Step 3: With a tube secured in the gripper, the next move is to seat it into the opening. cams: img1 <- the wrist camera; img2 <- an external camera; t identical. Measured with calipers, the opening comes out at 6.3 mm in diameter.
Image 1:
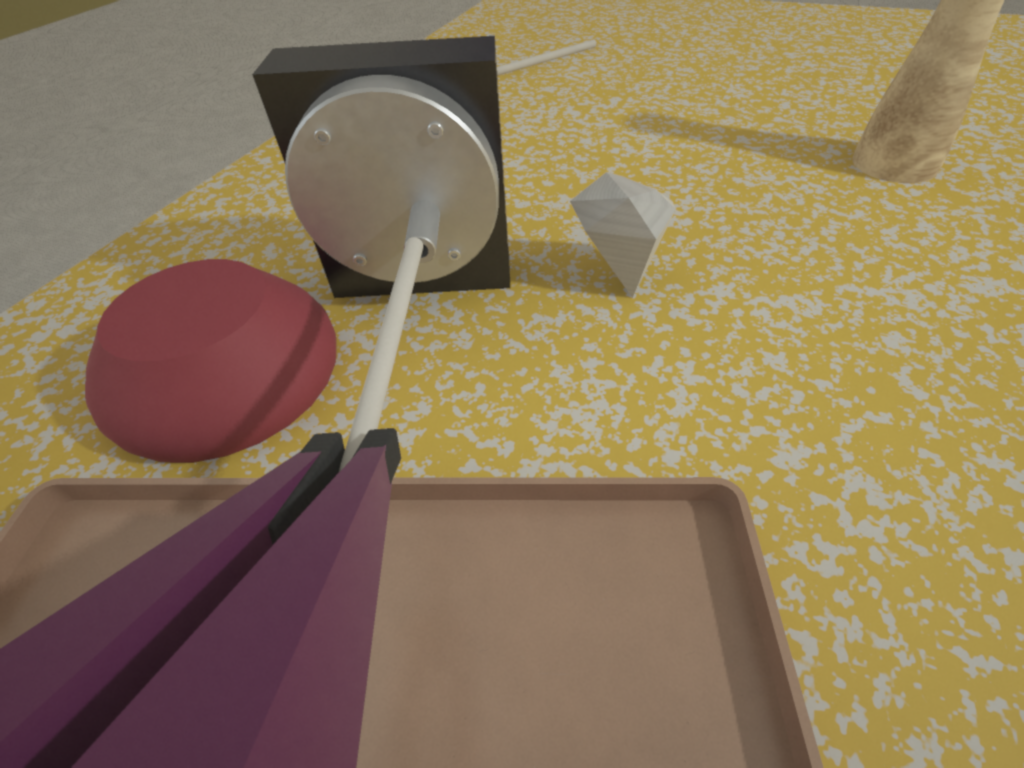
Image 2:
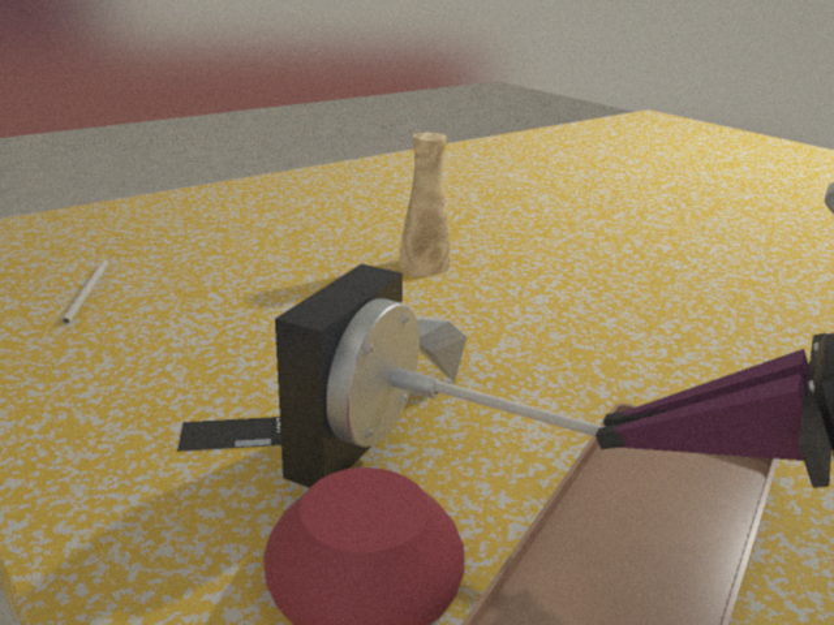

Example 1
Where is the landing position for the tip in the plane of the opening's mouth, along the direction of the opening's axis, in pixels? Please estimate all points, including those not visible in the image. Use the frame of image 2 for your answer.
(436, 386)

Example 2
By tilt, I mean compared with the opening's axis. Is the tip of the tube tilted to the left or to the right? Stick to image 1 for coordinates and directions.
The tip is tilted to the right.

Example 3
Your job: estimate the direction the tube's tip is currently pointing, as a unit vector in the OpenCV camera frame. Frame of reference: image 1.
[0.01, -0.71, 0.70]

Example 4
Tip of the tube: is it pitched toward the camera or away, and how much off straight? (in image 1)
Away, 2°

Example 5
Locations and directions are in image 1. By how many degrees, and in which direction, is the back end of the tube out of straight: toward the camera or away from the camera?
2°, toward the camera

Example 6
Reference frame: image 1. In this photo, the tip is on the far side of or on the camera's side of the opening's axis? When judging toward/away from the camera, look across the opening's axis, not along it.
Camera's side

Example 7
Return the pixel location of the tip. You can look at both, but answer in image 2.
(437, 386)

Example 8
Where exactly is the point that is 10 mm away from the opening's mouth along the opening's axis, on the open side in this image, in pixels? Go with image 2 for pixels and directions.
(454, 394)

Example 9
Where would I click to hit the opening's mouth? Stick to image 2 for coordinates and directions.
(437, 389)

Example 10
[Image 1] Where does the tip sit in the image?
(414, 244)

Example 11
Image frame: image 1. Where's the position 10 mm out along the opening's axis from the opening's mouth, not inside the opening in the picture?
(417, 267)

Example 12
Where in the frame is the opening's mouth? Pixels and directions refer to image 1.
(419, 250)

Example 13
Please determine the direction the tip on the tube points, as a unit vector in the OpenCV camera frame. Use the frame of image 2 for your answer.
[-0.87, -0.20, 0.45]

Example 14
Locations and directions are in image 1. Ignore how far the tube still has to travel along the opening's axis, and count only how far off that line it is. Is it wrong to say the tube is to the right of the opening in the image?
Yes

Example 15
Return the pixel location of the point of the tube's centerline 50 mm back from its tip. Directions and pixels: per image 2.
(522, 410)

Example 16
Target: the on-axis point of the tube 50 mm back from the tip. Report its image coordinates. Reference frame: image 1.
(390, 335)

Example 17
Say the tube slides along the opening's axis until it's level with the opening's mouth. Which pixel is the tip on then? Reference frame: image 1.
(414, 244)
